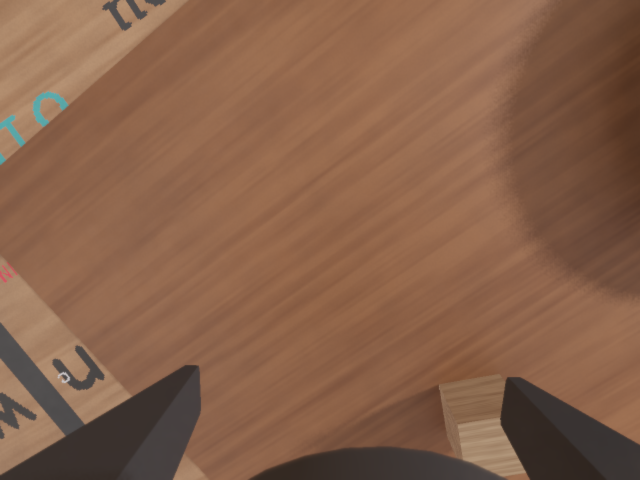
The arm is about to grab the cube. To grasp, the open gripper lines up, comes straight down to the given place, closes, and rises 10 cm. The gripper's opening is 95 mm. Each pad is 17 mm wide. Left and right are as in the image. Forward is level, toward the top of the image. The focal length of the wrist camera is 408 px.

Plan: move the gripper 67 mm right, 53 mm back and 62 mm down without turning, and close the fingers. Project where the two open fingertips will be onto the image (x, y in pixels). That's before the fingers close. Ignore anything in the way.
[382, 414] and [577, 421]

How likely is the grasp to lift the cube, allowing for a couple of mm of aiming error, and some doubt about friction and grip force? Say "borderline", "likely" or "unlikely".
likely
